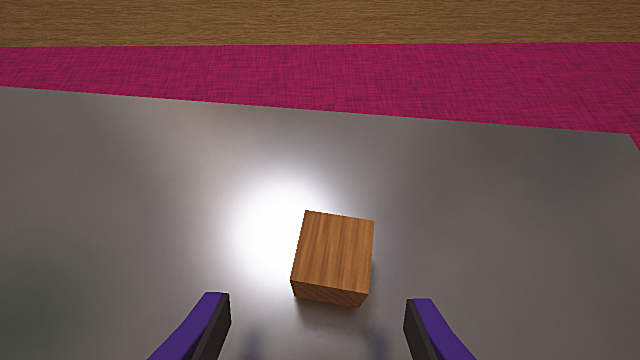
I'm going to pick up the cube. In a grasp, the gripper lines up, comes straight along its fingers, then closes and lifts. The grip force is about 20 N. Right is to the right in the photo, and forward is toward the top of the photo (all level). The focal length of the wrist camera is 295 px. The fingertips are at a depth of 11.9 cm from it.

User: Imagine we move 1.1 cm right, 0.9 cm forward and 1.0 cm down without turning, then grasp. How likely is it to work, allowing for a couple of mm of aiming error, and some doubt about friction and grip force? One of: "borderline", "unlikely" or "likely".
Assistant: borderline

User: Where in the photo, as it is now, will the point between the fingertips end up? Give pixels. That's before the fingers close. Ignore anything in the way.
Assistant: [341, 293]

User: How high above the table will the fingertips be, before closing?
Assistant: 3.2 cm

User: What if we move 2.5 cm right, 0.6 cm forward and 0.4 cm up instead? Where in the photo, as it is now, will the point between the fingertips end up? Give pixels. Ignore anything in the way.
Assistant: [380, 294]

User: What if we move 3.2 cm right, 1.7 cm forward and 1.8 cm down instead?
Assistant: [382, 279]

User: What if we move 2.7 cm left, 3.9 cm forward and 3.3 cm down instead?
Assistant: [270, 246]

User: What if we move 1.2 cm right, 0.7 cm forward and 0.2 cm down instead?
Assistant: [345, 294]

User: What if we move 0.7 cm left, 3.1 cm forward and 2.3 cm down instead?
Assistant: [304, 253]

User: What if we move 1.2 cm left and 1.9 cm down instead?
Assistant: [290, 317]

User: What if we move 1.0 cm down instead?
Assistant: [317, 314]
